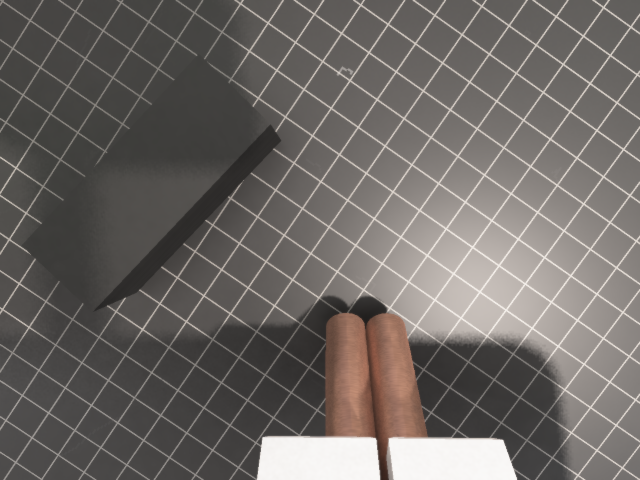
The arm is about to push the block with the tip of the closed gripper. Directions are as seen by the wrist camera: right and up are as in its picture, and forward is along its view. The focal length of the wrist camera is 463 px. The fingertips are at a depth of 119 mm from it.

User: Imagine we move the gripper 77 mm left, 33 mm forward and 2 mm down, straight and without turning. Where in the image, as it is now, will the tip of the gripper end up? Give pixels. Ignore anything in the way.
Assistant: (120, 321)

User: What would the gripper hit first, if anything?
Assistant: The table
